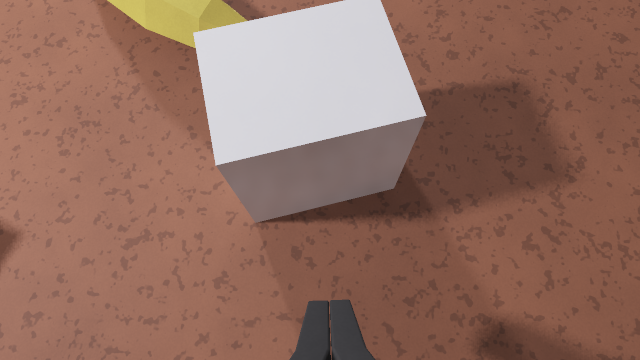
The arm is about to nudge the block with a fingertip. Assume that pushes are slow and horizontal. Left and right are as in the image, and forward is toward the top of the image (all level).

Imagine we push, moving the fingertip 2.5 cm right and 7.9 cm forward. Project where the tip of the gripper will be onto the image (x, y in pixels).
(405, 62)

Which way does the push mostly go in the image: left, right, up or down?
up

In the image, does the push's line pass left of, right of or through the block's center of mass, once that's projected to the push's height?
Right of it

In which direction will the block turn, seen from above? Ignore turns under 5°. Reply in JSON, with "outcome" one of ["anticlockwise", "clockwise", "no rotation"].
{"outcome": "anticlockwise"}
